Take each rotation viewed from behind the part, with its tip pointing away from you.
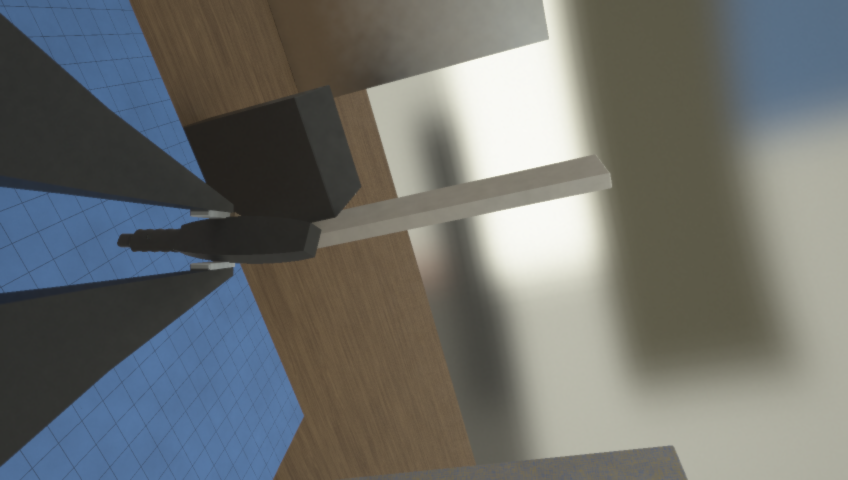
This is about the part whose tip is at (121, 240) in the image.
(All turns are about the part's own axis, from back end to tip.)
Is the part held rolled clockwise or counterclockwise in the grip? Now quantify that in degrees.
Clockwise, 21°
